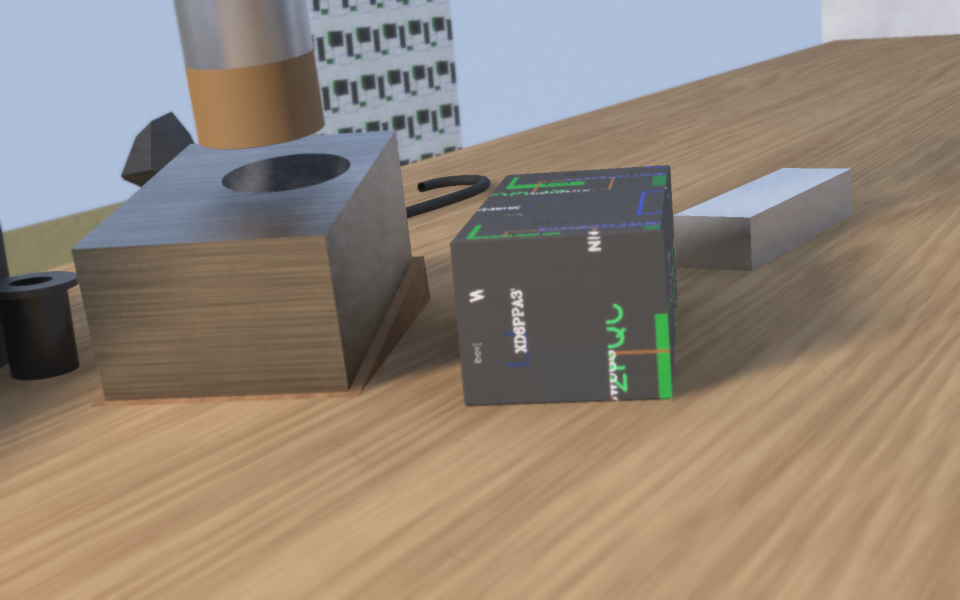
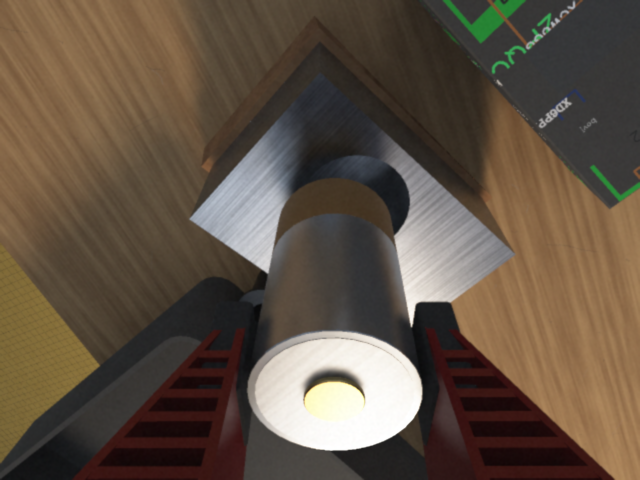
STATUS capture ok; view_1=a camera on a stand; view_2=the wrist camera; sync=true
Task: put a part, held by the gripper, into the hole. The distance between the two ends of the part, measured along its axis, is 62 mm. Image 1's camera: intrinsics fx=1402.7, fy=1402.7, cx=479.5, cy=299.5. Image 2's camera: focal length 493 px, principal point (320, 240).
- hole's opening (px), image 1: (286, 172)
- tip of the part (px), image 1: (262, 133)
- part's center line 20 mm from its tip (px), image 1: (249, 57)
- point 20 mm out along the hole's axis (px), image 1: (274, 97)
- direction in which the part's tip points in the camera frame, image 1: [0.11, 0.93, 0.34]
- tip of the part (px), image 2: (334, 228)
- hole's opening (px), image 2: (355, 206)
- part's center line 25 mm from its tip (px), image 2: (334, 280)
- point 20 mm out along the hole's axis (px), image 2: (359, 242)
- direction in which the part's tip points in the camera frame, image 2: [0.03, -0.53, 0.84]
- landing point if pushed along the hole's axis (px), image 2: (333, 212)
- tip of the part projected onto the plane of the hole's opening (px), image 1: (268, 169)

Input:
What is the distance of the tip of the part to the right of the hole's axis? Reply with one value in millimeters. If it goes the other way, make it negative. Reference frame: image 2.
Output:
-6.6

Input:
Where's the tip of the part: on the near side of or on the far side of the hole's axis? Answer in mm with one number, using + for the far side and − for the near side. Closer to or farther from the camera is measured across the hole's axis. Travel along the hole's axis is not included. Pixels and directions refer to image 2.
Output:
1.3

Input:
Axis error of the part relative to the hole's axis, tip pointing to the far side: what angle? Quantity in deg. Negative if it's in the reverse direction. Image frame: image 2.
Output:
1.0

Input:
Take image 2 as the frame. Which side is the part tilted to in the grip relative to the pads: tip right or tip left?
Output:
right

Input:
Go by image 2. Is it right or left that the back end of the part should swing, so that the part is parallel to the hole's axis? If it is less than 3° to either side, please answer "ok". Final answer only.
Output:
ok

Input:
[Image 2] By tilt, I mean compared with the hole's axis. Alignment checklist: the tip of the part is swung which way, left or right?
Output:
right
